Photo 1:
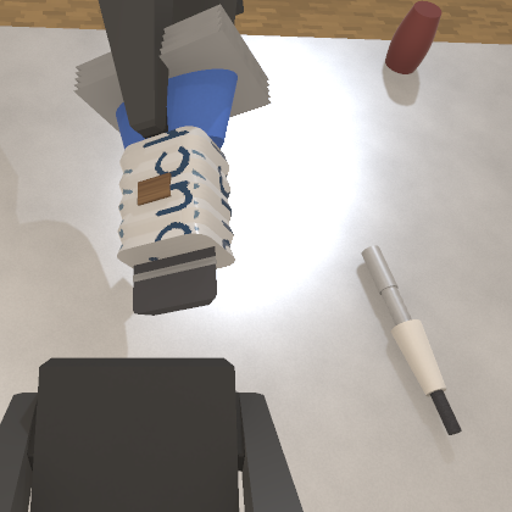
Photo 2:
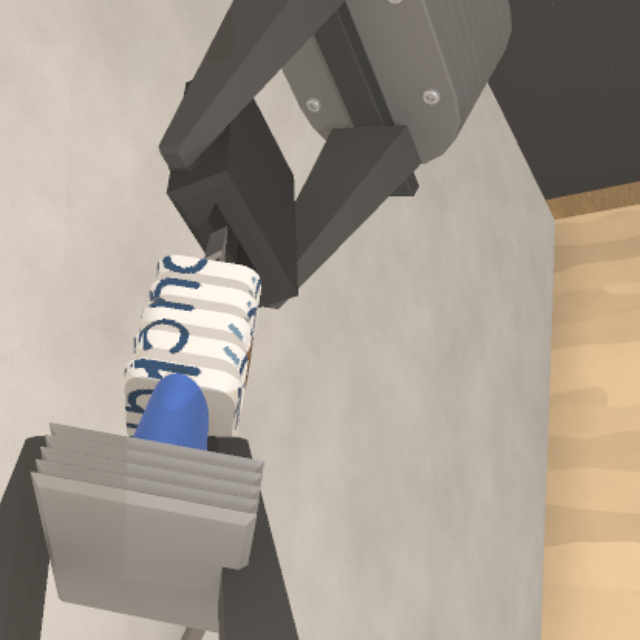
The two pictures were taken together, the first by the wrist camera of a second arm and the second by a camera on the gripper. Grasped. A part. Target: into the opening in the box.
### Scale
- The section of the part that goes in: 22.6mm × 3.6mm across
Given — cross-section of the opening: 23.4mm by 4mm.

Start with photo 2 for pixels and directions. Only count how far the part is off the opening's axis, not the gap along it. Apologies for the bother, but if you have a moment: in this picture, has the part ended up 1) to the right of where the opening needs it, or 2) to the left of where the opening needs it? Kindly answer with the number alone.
2
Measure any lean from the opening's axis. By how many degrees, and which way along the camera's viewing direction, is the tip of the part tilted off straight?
4° toward the camera
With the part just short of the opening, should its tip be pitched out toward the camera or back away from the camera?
Back away from the camera
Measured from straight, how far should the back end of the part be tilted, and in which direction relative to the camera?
4°, toward the camera
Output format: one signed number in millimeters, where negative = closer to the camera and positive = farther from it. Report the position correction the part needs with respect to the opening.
4.3
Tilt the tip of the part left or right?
Left
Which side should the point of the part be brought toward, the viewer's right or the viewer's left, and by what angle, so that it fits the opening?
The viewer's left, 6°
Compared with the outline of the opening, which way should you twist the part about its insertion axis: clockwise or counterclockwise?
Twist it counterclockwise.
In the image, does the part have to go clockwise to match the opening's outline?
No.
